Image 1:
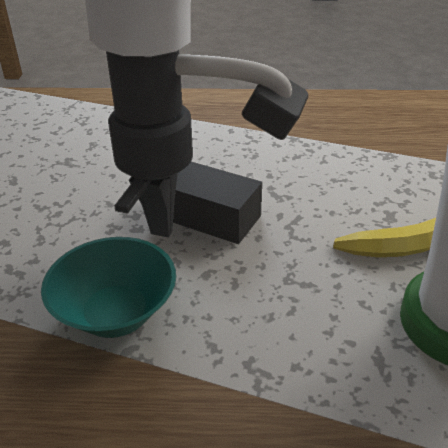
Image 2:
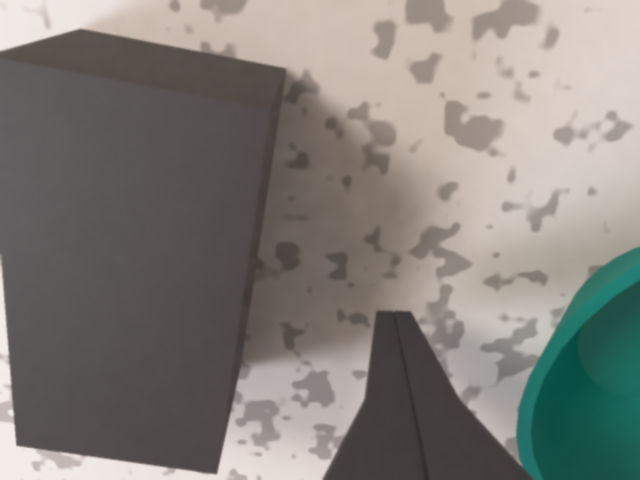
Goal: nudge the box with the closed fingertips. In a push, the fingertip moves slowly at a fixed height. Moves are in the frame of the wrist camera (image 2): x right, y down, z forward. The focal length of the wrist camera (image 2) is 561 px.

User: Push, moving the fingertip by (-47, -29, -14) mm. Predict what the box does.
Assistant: It slides, and turns counterclockwise by about 15° (seen from above).

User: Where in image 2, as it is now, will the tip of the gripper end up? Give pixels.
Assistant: (193, 220)

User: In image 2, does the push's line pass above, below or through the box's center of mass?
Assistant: Above it

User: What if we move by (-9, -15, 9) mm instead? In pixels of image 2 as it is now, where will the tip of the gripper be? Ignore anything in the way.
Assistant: (351, 274)

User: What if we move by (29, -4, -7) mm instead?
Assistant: (515, 326)
